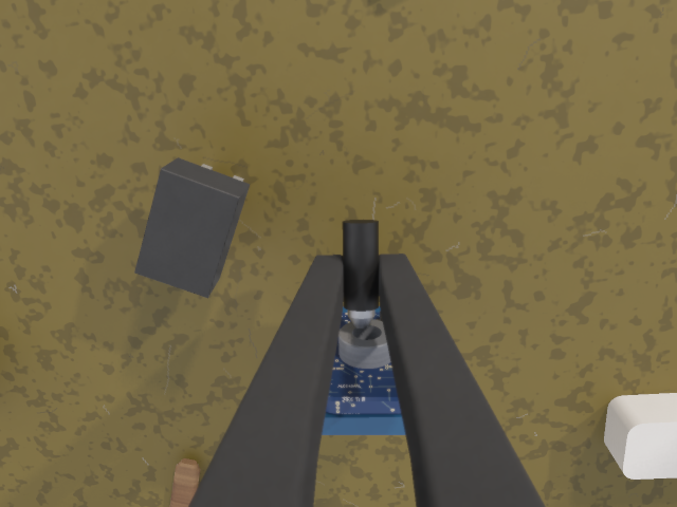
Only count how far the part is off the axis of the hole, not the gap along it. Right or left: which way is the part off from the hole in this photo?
It's off to the left.
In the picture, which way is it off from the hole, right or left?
left
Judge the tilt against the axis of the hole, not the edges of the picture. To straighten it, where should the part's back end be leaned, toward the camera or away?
It should be leaned toward the camera.
